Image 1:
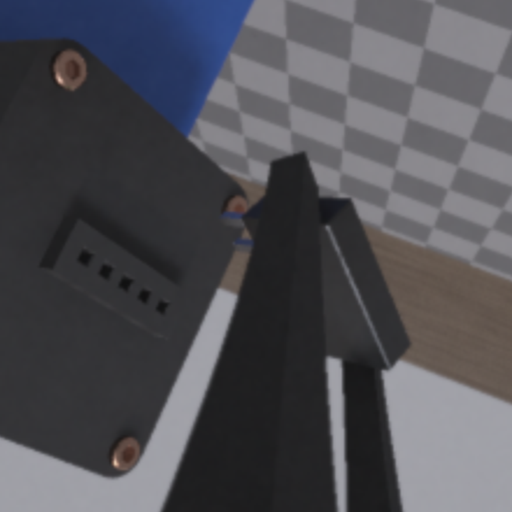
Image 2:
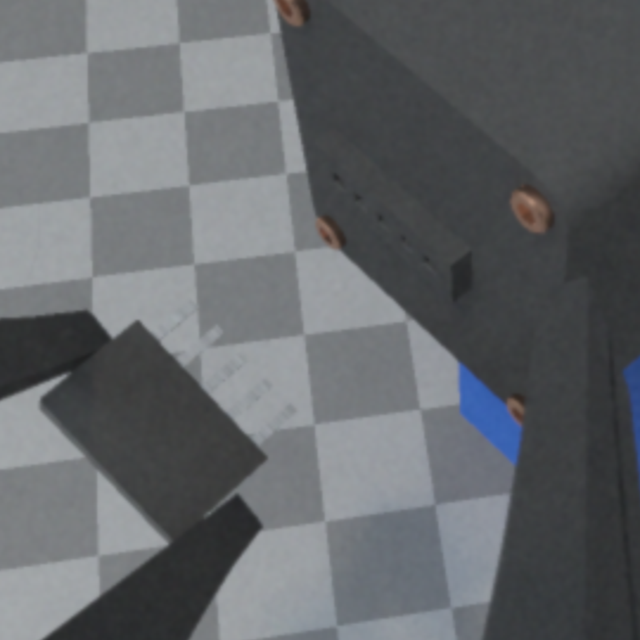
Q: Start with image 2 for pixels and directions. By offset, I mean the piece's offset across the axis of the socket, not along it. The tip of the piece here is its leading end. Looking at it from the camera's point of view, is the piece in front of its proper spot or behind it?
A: behind
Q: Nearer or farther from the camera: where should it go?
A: nearer
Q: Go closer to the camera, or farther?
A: Closer.
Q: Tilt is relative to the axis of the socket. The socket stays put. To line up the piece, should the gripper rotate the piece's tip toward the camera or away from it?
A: Rotate the tip 3° toward the camera.
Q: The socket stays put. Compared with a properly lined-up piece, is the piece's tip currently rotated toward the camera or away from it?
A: The tip is rotated 3° away from the camera.
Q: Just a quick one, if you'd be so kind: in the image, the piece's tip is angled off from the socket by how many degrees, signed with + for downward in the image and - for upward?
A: -4°
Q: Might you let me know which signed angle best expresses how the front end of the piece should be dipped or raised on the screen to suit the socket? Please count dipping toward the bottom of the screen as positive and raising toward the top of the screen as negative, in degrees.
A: +4°
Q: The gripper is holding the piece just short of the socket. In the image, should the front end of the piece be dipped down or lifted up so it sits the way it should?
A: down
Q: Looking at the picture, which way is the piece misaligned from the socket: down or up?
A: Down
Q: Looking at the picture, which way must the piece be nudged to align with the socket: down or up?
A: Up
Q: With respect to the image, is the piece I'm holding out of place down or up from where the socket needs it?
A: down
